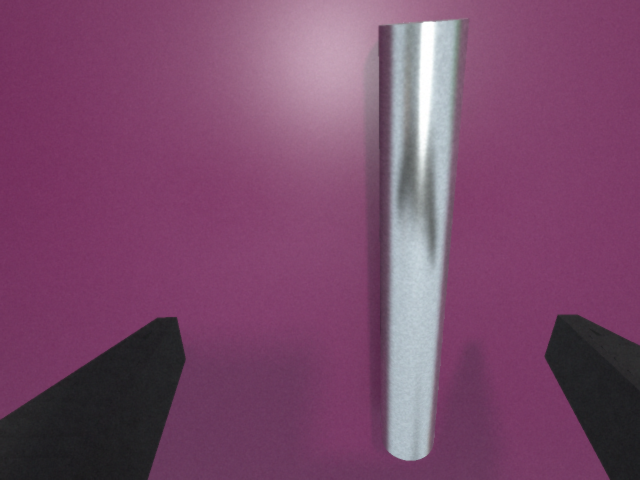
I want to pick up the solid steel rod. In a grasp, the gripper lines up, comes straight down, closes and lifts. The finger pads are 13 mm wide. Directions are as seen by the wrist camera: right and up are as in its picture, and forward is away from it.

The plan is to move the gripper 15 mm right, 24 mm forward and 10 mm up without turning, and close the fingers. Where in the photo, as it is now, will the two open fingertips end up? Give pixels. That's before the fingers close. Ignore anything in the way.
(258, 284) and (554, 282)

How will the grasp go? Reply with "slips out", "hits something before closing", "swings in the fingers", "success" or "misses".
success
